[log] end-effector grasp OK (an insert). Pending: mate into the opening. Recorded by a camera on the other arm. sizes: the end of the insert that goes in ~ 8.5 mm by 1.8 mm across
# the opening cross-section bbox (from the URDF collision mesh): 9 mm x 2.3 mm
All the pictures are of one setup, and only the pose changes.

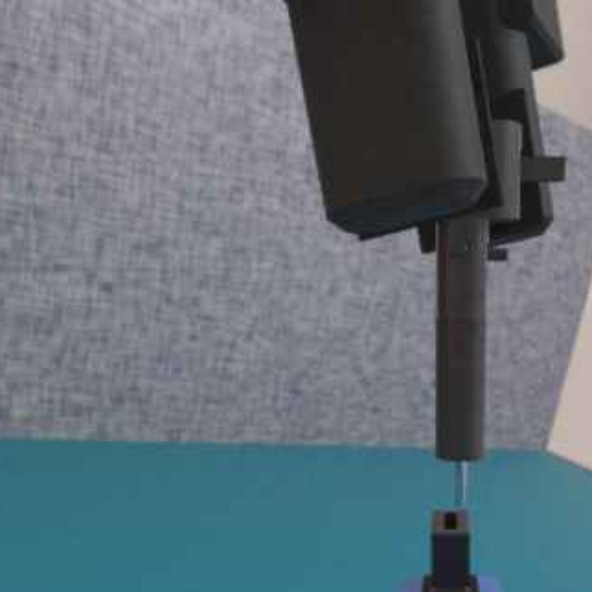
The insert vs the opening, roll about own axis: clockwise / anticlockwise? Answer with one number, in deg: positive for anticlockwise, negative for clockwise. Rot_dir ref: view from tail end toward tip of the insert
-1
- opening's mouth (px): [450, 520]
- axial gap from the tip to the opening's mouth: 0.0042 m

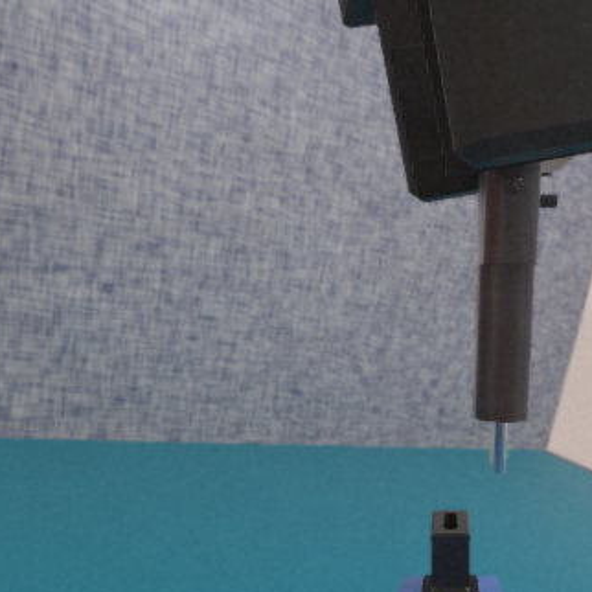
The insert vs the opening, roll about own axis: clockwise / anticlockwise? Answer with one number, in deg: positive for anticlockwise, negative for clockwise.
2
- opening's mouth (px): [450, 520]
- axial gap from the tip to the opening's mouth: 0.0115 m

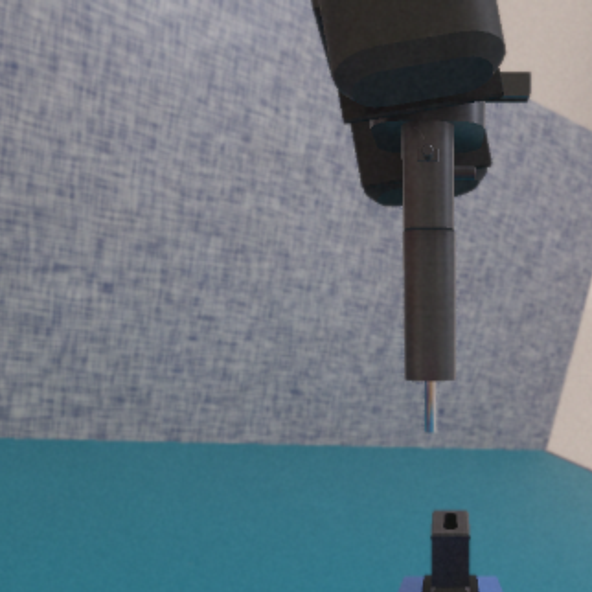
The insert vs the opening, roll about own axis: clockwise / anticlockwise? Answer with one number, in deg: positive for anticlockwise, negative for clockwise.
1
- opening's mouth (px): [450, 520]
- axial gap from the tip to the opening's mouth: 0.0163 m

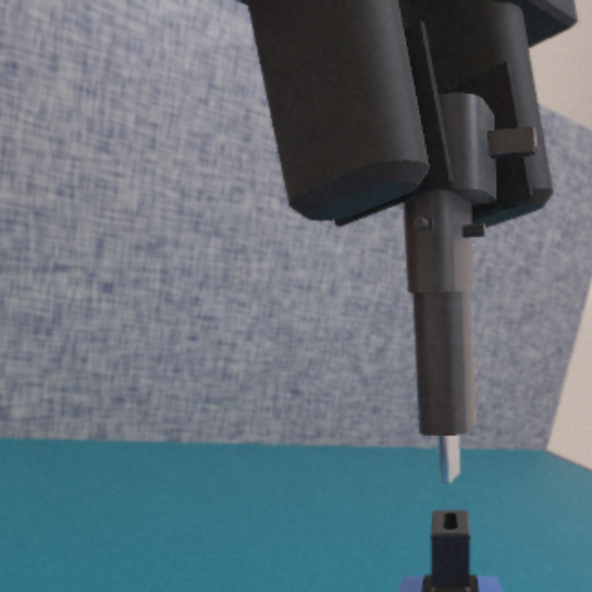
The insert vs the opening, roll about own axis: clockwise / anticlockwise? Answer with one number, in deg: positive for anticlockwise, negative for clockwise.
-13
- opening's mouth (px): [450, 520]
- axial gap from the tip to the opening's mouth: 0.0076 m

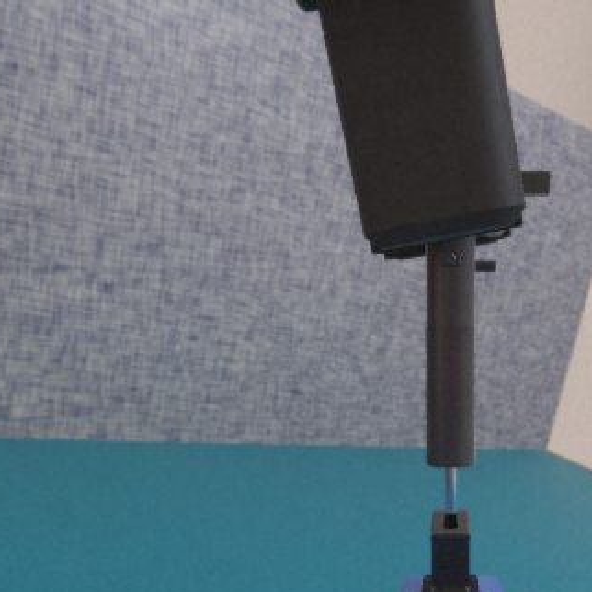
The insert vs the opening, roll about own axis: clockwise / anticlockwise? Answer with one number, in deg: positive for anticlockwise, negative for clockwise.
0
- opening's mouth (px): [450, 520]
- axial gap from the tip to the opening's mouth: 0.0026 m

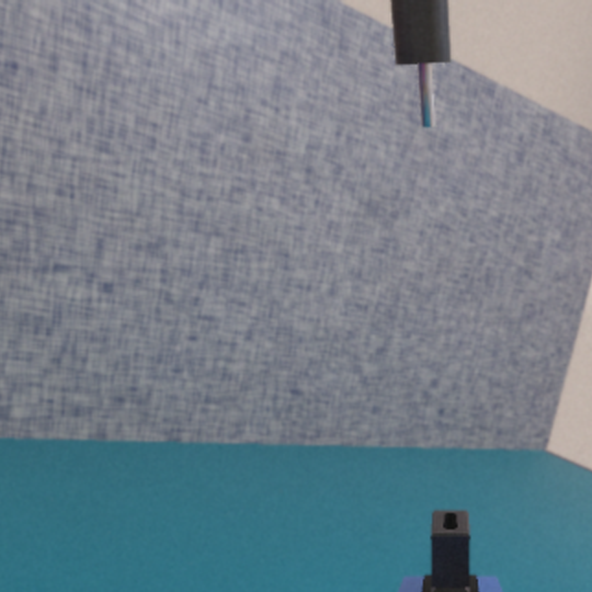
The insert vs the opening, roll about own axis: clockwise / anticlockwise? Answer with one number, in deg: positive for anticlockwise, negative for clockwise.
-1
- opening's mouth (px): [450, 520]
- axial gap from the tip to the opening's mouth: 0.0626 m

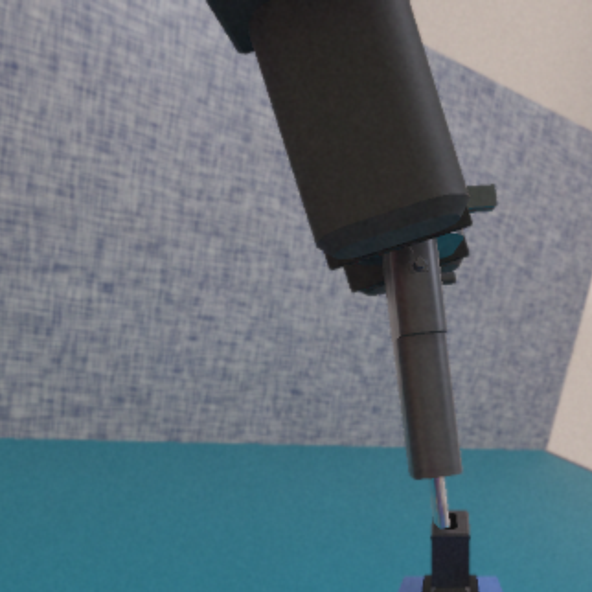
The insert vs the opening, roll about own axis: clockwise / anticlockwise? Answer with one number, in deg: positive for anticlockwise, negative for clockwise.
10
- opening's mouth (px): [450, 520]
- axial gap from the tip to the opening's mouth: 0.0009 m
